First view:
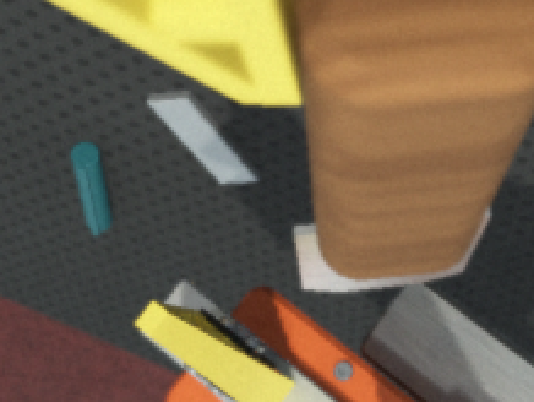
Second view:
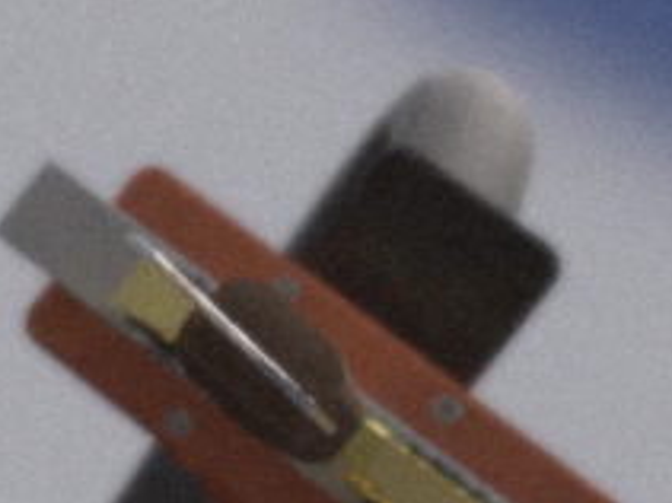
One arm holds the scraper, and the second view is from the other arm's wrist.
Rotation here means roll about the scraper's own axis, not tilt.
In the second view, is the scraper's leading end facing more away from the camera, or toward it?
toward
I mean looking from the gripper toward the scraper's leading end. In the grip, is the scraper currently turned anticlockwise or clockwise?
anticlockwise
